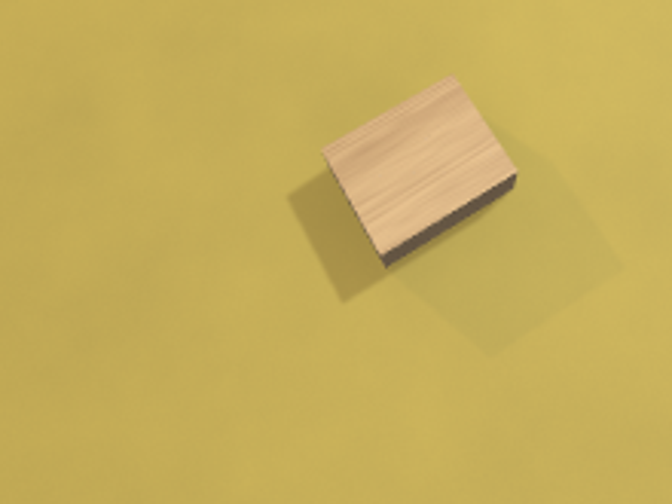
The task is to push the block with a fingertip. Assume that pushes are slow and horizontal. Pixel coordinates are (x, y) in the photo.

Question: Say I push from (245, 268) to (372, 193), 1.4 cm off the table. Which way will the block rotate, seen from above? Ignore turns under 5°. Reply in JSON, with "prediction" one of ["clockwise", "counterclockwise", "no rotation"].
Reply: {"prediction": "no rotation"}
